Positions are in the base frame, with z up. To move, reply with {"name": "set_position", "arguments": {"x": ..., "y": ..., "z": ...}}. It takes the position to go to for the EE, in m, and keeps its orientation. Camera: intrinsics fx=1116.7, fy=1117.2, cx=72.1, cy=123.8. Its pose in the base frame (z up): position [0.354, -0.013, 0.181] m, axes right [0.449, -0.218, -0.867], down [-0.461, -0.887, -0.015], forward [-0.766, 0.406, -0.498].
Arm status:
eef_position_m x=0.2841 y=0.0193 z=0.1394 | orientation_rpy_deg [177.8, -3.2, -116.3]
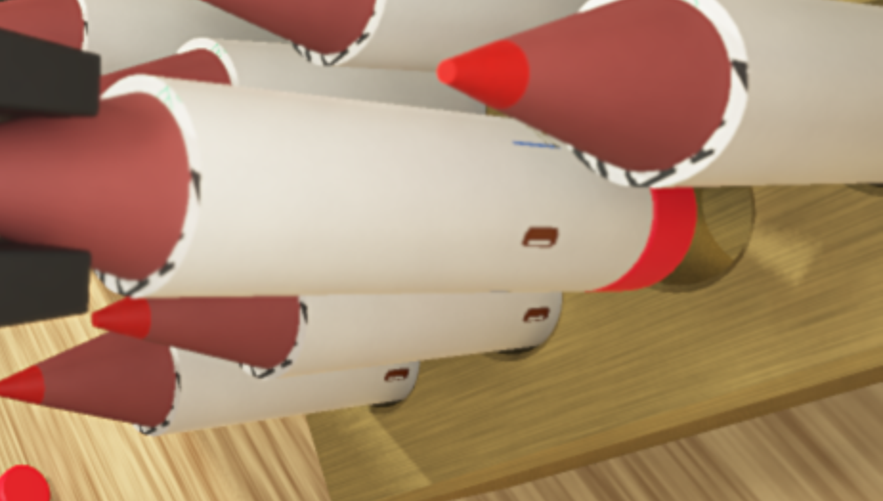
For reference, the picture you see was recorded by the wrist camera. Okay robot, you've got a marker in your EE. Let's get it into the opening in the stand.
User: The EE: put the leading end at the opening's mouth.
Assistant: {"name": "set_position", "arguments": {"x": 0.2796, "y": 0.0215, "z": 0.1228}}
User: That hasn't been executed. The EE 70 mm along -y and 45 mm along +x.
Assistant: {"name": "set_position", "arguments": {"x": 0.3291, "y": -0.0507, "z": 0.1394}}
